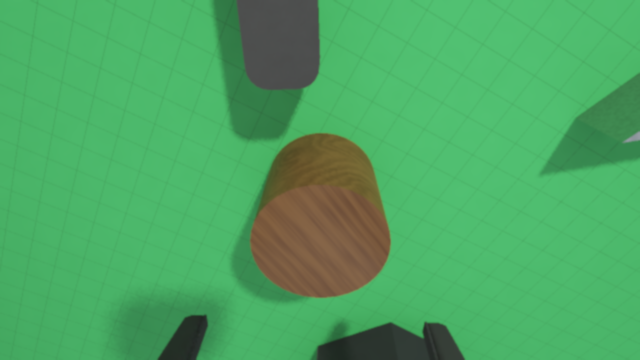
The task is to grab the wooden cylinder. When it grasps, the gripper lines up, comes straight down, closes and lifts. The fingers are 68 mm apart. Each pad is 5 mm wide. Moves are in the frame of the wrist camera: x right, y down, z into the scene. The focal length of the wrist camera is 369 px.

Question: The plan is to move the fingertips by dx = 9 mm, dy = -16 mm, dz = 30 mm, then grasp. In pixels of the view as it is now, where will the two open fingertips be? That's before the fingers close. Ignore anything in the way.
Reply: [252, 249] and [424, 254]

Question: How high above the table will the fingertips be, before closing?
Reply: 24 mm

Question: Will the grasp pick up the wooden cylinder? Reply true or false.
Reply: false

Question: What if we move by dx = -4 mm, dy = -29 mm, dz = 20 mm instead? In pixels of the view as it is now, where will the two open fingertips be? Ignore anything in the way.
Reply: [213, 220] and [397, 226]

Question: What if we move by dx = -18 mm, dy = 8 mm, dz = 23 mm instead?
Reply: [178, 317] and [358, 323]

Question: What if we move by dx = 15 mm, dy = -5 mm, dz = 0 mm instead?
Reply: [255, 303] and [471, 310]

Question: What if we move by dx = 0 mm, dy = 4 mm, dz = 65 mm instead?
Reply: [247, 277] and [386, 282]

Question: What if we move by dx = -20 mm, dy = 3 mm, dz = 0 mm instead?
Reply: [143, 327] and [358, 334]

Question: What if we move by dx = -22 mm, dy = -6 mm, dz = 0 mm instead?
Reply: [136, 299] and [352, 306]

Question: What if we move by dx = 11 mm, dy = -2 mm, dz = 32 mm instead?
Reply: [259, 284] and [428, 289]

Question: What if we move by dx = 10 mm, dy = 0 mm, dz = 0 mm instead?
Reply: [240, 319] and [456, 326]
